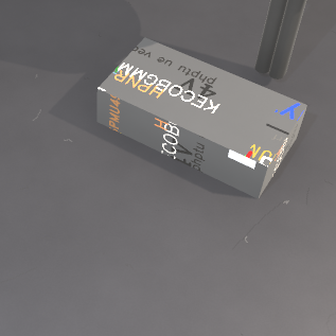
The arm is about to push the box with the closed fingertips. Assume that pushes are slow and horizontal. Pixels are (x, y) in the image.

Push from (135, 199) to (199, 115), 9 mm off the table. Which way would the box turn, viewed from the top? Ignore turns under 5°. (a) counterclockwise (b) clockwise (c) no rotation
c
